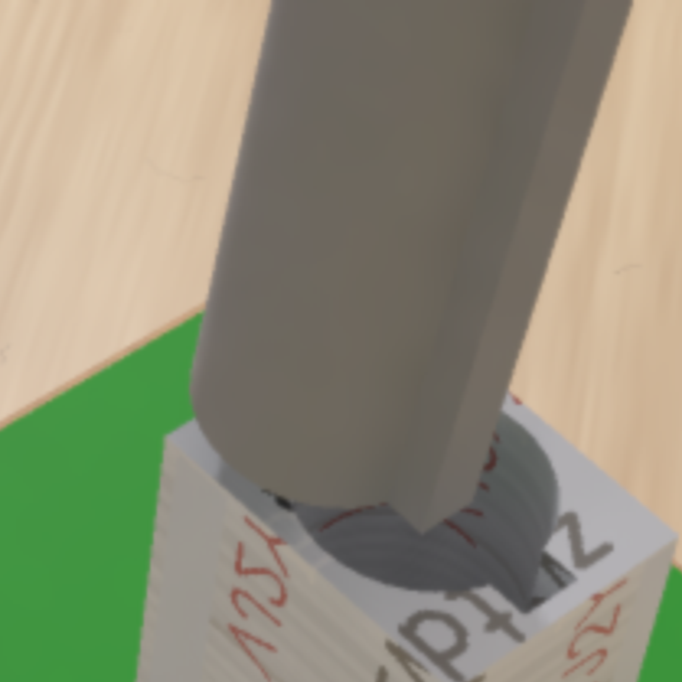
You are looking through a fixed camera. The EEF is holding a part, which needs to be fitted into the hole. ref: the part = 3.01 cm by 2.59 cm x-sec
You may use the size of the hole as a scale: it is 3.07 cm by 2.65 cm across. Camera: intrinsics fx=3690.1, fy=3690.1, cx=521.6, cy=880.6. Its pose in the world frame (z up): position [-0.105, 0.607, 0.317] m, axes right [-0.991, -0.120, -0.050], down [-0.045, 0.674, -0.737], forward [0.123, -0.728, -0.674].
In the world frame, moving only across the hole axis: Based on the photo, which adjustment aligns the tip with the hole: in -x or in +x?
-x

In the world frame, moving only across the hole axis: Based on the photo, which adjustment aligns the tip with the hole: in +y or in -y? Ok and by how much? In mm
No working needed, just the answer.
+y, 4 mm

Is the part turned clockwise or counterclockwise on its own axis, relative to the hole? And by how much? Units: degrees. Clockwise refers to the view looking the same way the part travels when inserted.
0°

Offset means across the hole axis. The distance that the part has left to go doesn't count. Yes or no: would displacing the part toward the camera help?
Yes

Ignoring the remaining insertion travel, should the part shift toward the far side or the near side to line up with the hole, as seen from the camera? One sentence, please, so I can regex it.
It should shift toward the near side.

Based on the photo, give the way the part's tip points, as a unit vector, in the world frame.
[0.29, -0.20, -0.94]

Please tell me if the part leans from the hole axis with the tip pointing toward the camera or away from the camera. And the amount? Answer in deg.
Away, 1°

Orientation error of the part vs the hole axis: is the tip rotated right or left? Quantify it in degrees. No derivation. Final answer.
Left, 3°

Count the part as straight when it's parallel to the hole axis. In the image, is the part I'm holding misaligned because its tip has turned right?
No

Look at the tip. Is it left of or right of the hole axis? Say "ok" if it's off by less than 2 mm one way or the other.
Left

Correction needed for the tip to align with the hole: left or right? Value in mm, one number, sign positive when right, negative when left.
11

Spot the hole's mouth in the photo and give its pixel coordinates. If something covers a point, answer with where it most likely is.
(423, 486)

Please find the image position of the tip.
(324, 401)

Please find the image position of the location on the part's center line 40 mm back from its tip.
(403, 100)

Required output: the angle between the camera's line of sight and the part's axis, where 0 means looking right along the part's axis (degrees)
42°

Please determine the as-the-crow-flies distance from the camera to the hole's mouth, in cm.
35.5 cm

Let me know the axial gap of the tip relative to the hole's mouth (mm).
4 mm

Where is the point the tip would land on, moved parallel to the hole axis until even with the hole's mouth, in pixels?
(320, 428)
